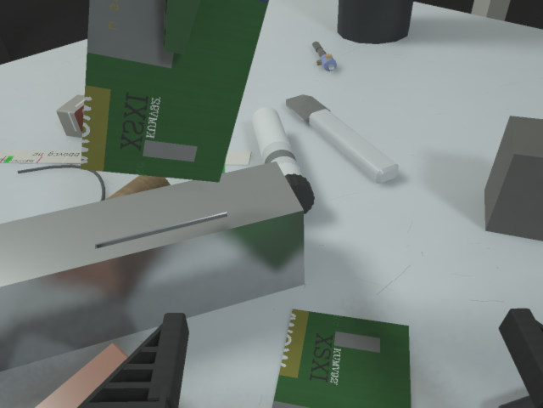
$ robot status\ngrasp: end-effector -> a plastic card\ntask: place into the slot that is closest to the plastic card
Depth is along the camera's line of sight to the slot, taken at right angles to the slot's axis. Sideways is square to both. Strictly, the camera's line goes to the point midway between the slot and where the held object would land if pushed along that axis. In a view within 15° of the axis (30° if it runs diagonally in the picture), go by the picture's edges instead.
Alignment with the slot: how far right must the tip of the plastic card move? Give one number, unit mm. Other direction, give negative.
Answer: -2.6

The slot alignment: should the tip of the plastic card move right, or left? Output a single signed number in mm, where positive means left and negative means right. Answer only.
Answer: +2.6

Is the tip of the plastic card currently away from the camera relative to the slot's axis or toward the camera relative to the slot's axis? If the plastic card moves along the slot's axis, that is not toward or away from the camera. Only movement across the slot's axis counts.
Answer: Away

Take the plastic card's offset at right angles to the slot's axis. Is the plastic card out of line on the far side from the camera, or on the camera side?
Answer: On the far side from the camera, 7.1 mm.

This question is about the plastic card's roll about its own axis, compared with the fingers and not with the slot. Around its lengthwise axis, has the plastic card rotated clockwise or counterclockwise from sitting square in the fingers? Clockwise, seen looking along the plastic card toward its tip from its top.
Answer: Clockwise

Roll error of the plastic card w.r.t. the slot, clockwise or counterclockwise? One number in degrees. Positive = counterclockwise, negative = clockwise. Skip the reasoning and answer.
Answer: -2

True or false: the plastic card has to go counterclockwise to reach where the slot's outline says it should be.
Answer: True.

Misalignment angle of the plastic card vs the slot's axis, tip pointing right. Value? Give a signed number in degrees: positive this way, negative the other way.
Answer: -21

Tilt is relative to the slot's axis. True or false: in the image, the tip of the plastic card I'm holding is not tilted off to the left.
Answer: False
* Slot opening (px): (163, 229)
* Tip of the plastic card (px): (153, 176)
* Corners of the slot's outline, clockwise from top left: (96, 244), (226, 212), (227, 215), (96, 248)
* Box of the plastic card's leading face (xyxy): [84, 168, 216, 182]
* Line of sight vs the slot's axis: 49°
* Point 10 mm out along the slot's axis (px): (157, 212)
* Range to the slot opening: 18.8 cm
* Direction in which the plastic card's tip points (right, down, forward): [-0.29, 0.78, 0.55]
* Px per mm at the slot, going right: 2.4

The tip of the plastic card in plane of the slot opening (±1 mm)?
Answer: No
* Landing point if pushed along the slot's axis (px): (166, 217)
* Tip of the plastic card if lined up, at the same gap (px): (150, 187)
